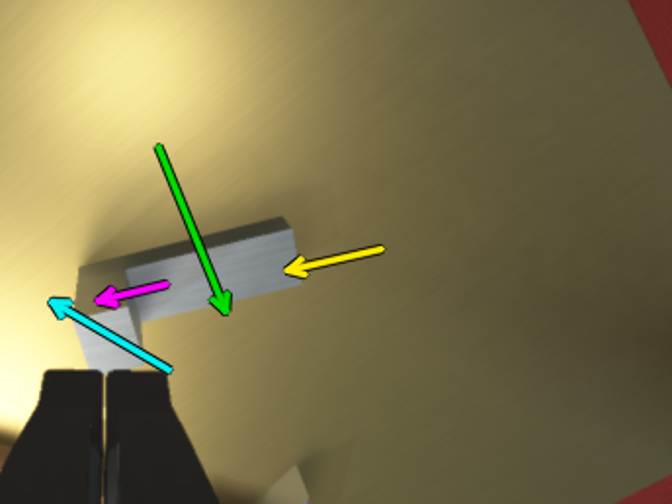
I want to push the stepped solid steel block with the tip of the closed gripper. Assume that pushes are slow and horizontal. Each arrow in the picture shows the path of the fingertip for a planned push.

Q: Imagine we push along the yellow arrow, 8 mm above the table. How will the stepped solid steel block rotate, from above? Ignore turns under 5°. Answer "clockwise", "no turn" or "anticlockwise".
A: no turn
